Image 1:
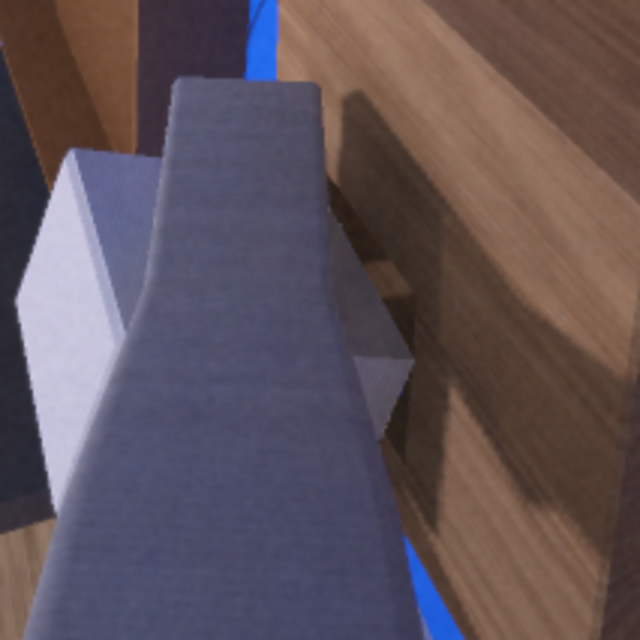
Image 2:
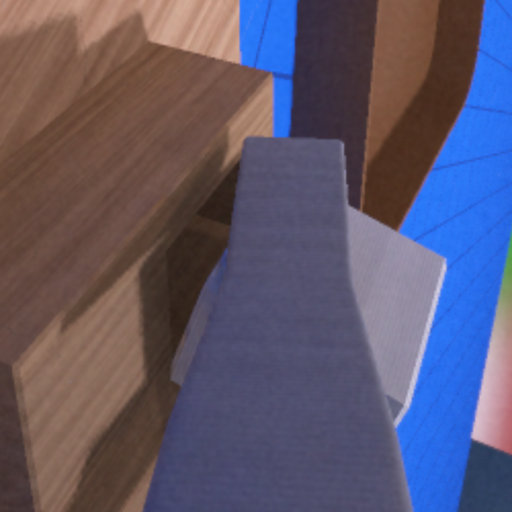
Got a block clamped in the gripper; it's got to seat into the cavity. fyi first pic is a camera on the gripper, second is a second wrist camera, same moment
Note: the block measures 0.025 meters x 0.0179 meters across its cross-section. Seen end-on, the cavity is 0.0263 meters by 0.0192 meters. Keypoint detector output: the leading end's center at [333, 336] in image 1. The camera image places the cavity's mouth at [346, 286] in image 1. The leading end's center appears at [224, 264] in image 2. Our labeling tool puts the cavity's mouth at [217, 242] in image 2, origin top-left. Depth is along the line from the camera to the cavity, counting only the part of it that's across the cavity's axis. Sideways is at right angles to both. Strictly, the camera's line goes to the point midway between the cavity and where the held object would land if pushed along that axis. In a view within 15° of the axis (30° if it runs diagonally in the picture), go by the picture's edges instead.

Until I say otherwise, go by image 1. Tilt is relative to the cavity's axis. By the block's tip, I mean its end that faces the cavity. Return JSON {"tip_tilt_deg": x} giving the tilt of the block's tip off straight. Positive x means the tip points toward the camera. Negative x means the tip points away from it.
{"tip_tilt_deg": -11}
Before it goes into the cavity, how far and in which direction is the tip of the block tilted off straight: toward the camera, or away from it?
11° away from the camera
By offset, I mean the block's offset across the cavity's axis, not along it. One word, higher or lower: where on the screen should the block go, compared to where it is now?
higher
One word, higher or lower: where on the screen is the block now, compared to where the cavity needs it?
lower
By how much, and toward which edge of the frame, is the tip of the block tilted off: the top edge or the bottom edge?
15° toward the bottom edge
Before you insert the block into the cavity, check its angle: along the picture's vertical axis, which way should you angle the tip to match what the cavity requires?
Up
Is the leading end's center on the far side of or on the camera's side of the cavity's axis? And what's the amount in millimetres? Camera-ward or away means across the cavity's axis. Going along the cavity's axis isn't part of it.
camera's side, 2.4 mm
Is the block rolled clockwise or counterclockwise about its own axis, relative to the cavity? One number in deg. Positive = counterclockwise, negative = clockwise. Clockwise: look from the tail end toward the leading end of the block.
-2
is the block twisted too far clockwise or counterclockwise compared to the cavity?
clockwise
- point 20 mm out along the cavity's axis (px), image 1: [154, 338]
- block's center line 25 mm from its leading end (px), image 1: [85, 321]
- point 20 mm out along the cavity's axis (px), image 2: [347, 287]
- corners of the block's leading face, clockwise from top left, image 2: [273, 172], [240, 248], [169, 368], [203, 285]
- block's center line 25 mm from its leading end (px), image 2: [389, 360]
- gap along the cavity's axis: 3.6 mm
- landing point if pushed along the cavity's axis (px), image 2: [201, 256]
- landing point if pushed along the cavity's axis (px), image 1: [366, 327]
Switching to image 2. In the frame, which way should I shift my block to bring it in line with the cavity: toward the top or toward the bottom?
top
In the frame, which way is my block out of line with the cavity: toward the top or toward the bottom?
bottom
